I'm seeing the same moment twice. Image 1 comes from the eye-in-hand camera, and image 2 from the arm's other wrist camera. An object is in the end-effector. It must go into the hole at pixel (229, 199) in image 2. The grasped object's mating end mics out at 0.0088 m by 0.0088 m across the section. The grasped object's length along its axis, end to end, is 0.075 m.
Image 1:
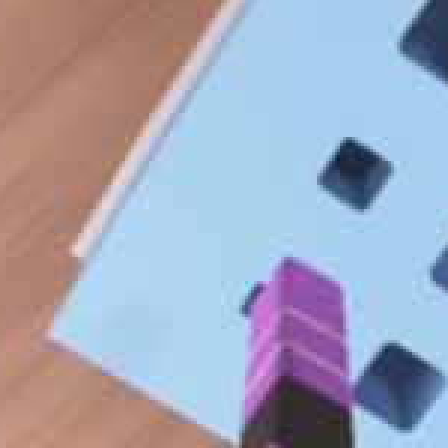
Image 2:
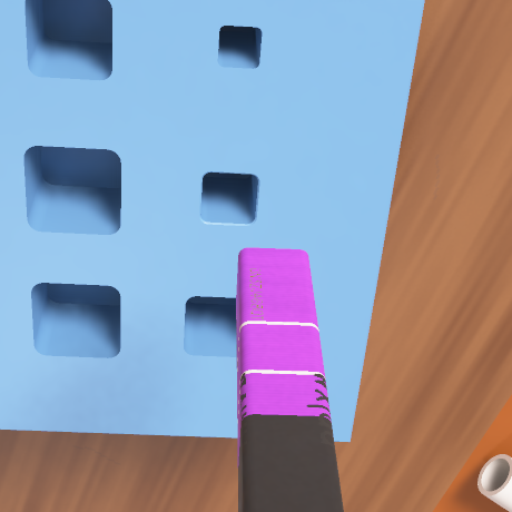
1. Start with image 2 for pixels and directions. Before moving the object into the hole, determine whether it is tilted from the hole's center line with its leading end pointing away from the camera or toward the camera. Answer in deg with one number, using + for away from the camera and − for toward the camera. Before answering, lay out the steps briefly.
Leading end at (271, 277)
30 mm back along its center line: (282, 427)
If it were straight, that would be at (287, 431)
The difference has a component of 4.1 px toward the camera
At about 7.62 px/mm, that's 4.1 / 7.62 = 0.5 mm
Its rear end leans asin(0.5 / 30) = 1° that way, so its leading end points away from the camera
So: 1
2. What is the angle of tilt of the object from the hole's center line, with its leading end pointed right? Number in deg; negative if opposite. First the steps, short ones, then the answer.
Leading end at (271, 277)
30 mm back along its center line: (282, 427)
If it were straight, that would be at (287, 431)
The difference has a component of 4.7 px left
At about 9.89 px/mm, that's 4.7 / 9.89 = 0.5 mm
Its rear end leans asin(0.5 / 30) = 1° that way, so its leading end points right
So: 1
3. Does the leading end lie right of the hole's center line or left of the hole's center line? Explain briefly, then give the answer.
Leading end at (271, 277), hole at (229, 199)
Gap along the axis ≈ 39.0 mm
Pushed straight in, it lands at (258, 150)
Its miss has a component of 32.9 px right
Scale that way ≈ 6.21 px/mm
Offset = 32.9 / 6.21 = 5.3 mm
So: Right
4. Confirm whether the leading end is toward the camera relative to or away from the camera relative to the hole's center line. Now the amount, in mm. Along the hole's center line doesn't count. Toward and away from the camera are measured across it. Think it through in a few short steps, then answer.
Image 2: leading end at (271, 277), hole at (229, 199)
Image 1: leading end at (297, 297), hole at (356, 175)
Let g be the gap along the axis, d the offset away from image 2's camera, and s the offset to the right in image 2
s ≈ 5.3 mm
In image 2 it looks 10.0 mm out along the axis: 0.45 g + 0.89 d - 0.03 s = 10.0
In image 1 it looks 14.0 mm out along the axis: 0.26 g - 0.81 d - 0.53 s = 14.0
Solving: g = 38.9 mm, d = -8.3 mm
So: Toward, 8.3 mm
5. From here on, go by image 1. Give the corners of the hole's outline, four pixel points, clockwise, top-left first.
(347, 134), (398, 167), (364, 215), (314, 183)
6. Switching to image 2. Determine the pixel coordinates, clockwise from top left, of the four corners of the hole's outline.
(202, 172), (258, 175), (254, 225), (200, 222)
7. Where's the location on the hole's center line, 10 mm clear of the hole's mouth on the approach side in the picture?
(230, 228)
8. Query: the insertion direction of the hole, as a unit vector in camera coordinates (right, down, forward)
[-0.02, -0.55, 0.83]
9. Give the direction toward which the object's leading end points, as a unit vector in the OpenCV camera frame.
[-0.01, -0.54, 0.84]
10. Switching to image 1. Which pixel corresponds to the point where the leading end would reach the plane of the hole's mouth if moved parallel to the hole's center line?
(300, 207)
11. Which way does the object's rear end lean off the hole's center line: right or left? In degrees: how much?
0°
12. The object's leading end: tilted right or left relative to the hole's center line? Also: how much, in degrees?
0°
